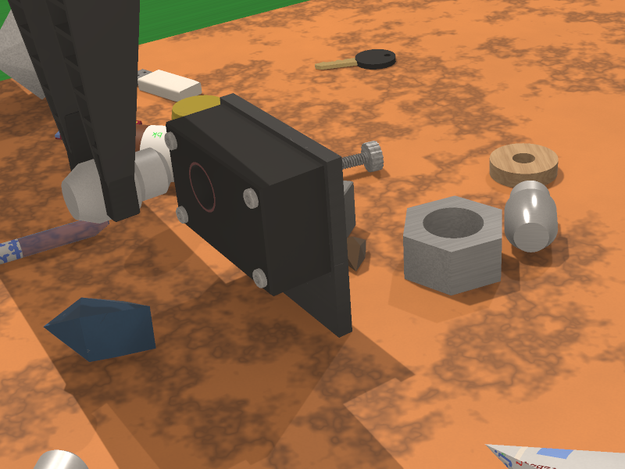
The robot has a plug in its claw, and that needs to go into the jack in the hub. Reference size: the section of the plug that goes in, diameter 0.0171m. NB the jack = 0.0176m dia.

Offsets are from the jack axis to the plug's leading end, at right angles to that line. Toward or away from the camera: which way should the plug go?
Away from the camera
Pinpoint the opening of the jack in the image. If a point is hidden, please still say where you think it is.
[202, 187]
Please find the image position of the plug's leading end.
[163, 168]
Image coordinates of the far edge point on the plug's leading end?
[157, 170]
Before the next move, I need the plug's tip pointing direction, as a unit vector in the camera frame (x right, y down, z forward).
[0.83, -0.34, 0.45]
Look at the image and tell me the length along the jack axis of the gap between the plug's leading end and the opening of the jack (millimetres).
14 mm
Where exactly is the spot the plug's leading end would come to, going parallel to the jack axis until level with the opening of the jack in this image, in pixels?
[198, 156]
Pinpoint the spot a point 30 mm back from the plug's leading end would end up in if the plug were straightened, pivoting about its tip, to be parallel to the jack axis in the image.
[85, 195]
